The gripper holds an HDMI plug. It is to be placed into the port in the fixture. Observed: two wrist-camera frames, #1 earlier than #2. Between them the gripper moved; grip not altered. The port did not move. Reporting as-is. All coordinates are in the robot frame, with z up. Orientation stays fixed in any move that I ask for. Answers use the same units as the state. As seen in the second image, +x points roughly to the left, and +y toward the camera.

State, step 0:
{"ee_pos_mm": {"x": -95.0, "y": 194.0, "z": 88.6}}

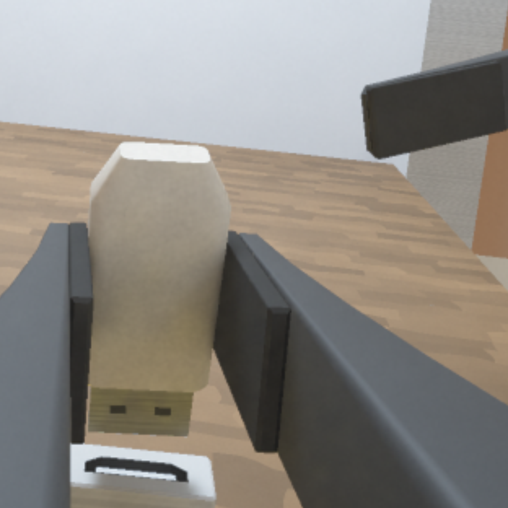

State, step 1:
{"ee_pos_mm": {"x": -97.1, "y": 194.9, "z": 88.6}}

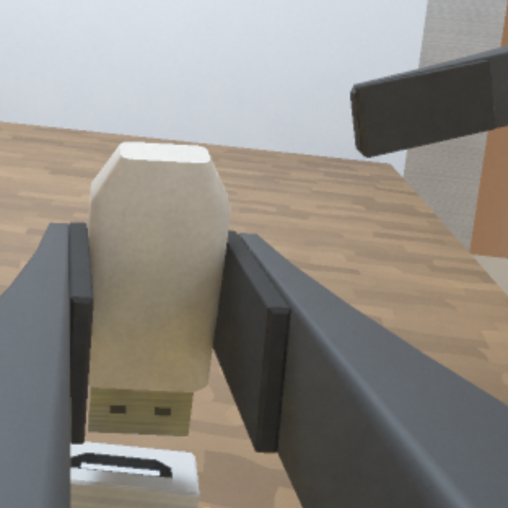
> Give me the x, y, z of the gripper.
{"x": -97.1, "y": 194.9, "z": 88.6}
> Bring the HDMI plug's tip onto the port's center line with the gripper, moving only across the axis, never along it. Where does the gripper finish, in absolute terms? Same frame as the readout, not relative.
{"x": -95.3, "y": 194.8, "z": 88.6}
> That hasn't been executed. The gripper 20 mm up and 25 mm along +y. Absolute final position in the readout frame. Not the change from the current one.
{"x": -97.1, "y": 219.9, "z": 108.6}
